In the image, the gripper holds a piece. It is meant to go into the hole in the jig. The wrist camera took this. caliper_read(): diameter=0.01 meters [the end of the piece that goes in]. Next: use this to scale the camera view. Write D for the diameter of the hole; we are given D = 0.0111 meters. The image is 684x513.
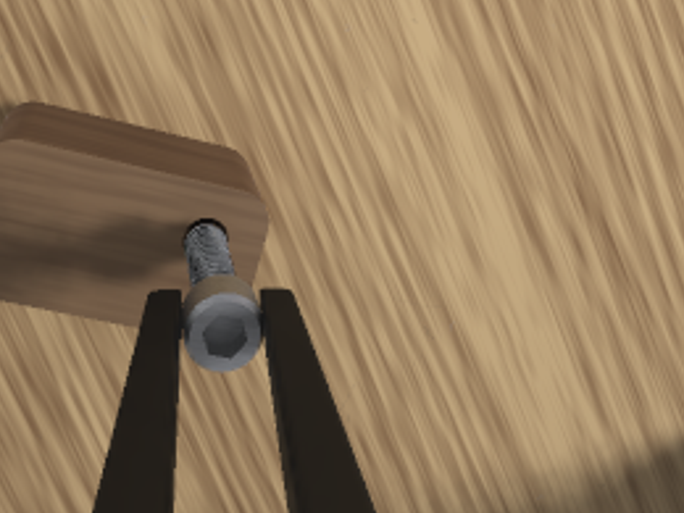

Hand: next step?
It's lined up and straight, so push it straight in.
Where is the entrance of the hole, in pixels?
[205, 240]
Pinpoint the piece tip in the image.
[205, 243]
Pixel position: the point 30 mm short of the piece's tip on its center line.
[223, 330]
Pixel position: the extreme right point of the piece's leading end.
[225, 238]
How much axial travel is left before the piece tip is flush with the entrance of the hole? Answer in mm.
2 mm
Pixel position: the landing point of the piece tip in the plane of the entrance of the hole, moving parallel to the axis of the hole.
[204, 238]
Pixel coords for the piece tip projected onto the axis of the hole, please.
[206, 244]
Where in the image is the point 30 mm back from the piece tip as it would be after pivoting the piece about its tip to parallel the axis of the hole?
[223, 331]
